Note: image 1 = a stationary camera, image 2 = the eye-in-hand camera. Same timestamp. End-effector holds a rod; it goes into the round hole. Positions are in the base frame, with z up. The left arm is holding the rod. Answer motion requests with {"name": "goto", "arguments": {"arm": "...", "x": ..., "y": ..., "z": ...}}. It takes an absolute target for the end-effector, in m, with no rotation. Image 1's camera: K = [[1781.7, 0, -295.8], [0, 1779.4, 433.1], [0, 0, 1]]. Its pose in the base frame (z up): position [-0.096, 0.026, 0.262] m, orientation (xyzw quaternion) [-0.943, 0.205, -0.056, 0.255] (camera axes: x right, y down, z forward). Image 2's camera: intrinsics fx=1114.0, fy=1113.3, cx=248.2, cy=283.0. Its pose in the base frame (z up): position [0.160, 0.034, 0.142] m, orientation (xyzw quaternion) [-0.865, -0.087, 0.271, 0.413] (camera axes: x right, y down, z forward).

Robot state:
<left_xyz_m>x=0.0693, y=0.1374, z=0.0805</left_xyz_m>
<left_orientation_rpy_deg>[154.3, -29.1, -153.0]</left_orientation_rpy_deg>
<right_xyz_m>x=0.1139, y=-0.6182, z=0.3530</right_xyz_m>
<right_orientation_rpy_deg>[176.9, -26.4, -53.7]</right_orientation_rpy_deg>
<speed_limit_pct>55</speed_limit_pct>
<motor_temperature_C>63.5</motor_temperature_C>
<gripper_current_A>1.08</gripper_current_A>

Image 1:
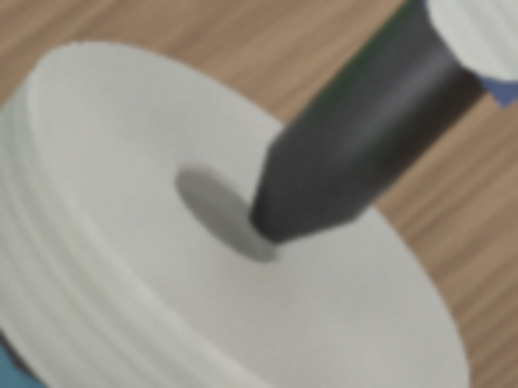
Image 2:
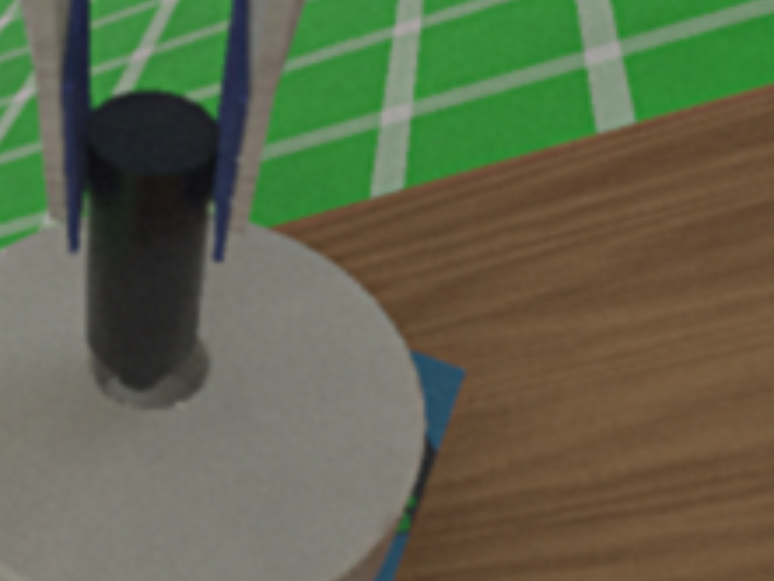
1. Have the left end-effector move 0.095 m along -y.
{"name": "goto", "arguments": {"arm": "left", "x": 0.0693, "y": 0.0424, "z": 0.0805}}
